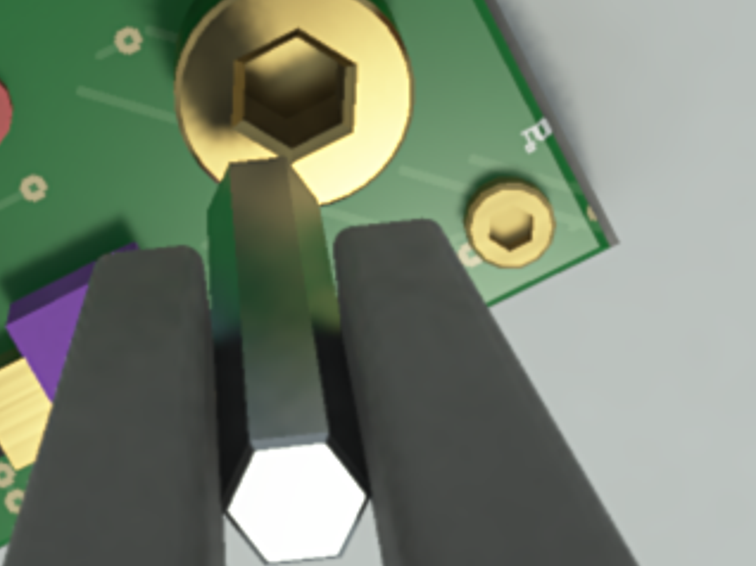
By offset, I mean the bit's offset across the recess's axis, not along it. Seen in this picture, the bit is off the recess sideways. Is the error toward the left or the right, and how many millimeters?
Toward the left, 3 mm
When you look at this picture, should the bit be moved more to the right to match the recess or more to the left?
right
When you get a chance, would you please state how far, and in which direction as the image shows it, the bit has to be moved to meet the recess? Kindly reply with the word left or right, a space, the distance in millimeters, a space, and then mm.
right 3 mm
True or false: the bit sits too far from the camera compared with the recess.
True
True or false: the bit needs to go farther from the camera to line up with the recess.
False
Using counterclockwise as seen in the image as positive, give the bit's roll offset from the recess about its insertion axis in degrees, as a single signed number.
-21
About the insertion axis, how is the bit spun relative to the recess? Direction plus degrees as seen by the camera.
CW 21°
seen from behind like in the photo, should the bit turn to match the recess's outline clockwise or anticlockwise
anticlockwise
